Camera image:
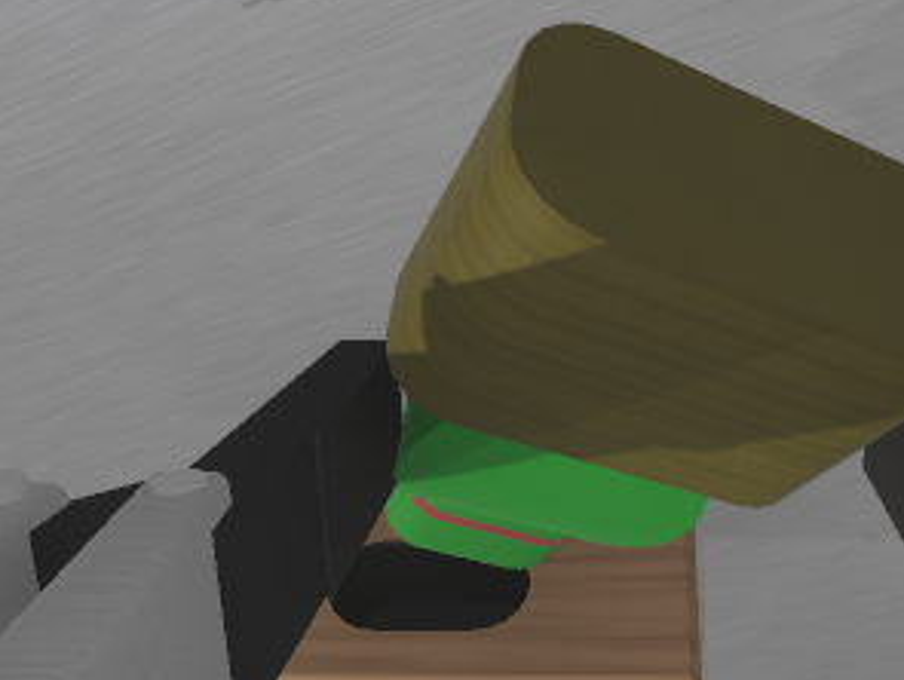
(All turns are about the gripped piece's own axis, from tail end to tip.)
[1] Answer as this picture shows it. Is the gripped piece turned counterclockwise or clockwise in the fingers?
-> Clockwise
